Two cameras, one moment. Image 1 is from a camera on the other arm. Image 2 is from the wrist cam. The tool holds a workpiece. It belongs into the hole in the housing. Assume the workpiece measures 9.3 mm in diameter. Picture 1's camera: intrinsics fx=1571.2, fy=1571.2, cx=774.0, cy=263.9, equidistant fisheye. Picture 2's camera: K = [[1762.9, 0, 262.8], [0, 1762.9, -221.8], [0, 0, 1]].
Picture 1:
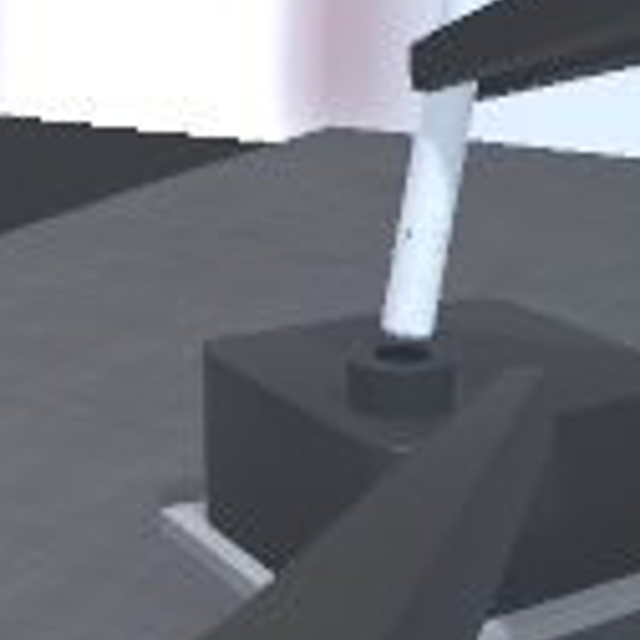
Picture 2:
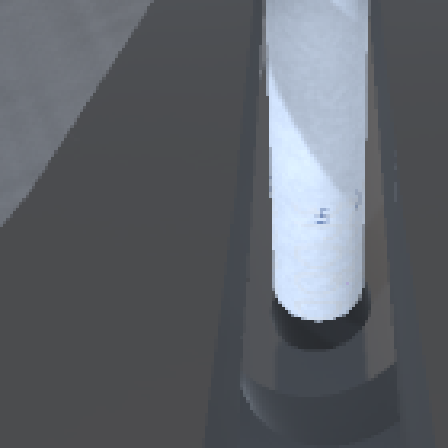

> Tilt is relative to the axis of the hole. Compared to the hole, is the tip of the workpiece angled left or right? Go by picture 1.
Left.
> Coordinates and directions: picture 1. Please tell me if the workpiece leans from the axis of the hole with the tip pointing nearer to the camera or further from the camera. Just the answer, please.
Nearer
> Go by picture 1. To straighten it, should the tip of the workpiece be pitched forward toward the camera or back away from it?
The tip should be pitched back away from the camera.
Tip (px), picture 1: (405, 335)
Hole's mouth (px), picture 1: (401, 353)
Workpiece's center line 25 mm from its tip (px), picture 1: (429, 199)
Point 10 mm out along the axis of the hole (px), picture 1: (403, 300)
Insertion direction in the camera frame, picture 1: [-0.09, 0.97, 0.23]
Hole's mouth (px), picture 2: (321, 306)
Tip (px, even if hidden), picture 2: (318, 289)
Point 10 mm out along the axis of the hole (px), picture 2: (302, 247)
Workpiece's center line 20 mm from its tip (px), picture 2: (317, 164)
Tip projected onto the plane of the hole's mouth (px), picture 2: (324, 310)
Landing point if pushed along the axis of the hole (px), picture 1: (405, 354)
